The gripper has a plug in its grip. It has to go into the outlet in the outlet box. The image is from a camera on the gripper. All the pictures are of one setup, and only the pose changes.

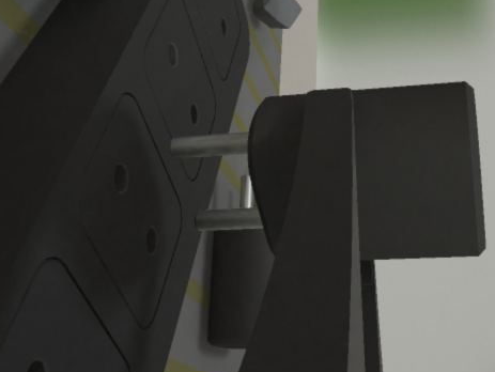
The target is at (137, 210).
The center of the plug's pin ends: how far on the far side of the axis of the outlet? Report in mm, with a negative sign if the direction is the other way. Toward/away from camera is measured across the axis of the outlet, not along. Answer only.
4
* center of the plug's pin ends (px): (185, 185)

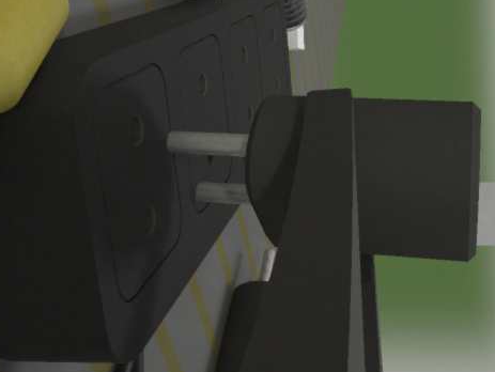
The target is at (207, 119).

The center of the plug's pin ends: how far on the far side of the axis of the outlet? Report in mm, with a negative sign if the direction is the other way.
-32
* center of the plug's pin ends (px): (184, 167)

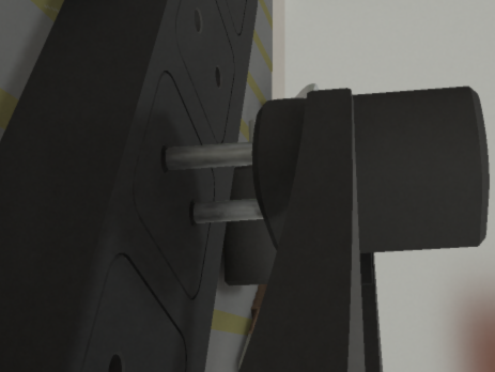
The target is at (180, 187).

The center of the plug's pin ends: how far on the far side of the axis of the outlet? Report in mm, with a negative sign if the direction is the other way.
0
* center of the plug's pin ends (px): (181, 187)

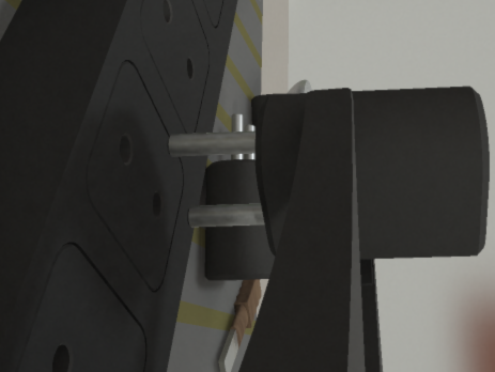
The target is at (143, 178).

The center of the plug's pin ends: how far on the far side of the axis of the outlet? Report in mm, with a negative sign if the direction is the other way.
2
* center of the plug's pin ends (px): (179, 182)

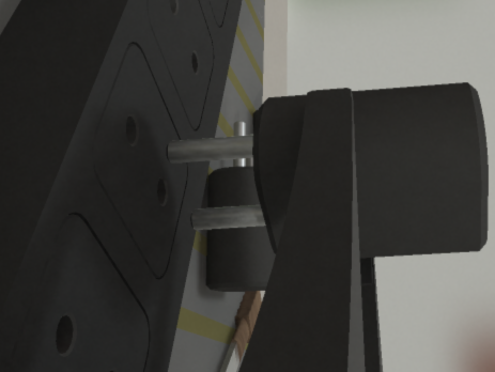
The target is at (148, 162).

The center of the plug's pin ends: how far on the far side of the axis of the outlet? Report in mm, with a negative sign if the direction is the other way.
4
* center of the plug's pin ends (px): (181, 187)

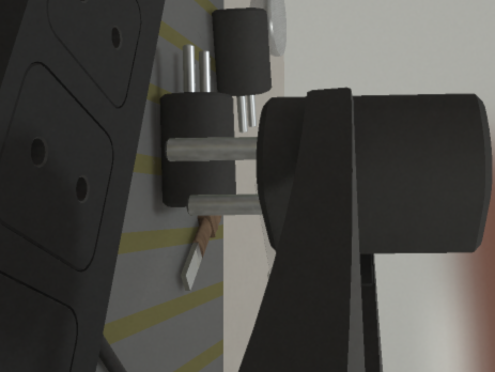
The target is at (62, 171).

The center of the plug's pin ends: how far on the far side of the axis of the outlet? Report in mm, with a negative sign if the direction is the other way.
-2
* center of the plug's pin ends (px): (178, 178)

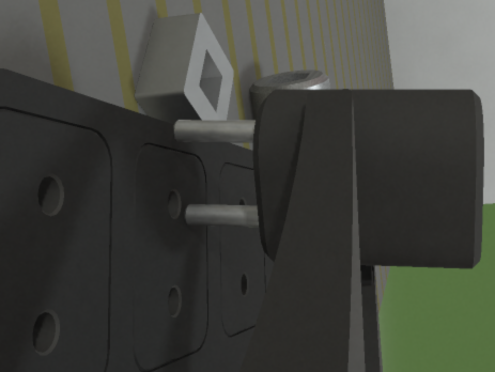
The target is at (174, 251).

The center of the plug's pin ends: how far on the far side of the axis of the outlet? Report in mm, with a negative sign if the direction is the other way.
1
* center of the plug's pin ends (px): (181, 173)
